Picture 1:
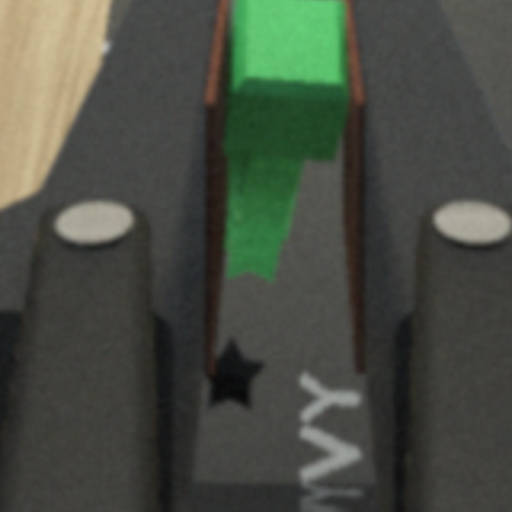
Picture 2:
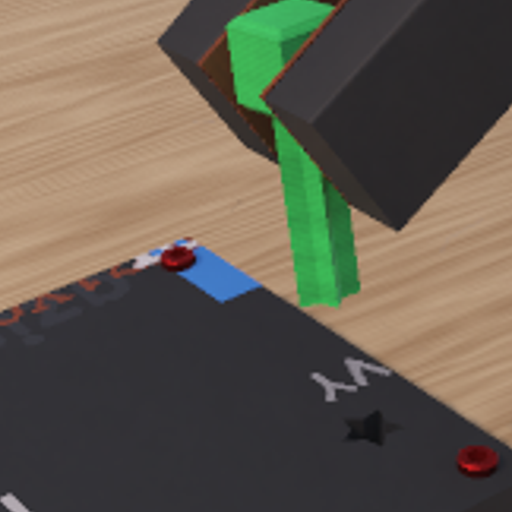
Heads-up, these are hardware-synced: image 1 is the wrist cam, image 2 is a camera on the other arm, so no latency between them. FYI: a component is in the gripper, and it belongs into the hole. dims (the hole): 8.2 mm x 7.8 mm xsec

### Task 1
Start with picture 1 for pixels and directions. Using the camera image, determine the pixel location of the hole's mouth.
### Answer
x=230, y=375
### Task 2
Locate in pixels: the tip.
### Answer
x=250, y=248
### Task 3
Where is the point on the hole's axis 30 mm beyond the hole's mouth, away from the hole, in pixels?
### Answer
x=223, y=230
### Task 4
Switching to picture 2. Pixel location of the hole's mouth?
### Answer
x=370, y=428
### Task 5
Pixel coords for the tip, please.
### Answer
x=326, y=295
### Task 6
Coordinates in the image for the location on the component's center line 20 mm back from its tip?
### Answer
x=305, y=140
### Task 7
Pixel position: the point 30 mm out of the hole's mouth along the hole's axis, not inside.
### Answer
x=361, y=215
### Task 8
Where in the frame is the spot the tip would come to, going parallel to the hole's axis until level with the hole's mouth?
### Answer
x=334, y=431
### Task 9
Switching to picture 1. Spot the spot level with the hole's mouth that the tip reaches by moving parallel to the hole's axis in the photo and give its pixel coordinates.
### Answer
x=253, y=339
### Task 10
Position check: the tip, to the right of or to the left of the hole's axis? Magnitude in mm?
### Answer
2.7 mm right
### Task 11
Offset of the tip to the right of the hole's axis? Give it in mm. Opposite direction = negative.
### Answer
2.7
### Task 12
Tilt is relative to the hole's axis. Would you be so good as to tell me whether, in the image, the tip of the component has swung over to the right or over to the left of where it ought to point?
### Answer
It has swung 7° over to the left.
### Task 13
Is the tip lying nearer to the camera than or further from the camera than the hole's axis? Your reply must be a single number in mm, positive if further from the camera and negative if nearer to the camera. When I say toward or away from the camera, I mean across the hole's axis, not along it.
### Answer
3.6
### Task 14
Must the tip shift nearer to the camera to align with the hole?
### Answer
Yes
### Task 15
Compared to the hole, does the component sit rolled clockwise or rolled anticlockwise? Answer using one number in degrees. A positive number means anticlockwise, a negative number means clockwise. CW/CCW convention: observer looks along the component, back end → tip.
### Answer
1
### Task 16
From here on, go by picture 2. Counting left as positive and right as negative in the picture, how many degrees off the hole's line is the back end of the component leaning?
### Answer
4°
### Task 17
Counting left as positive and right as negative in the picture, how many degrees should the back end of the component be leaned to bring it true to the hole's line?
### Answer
-4°
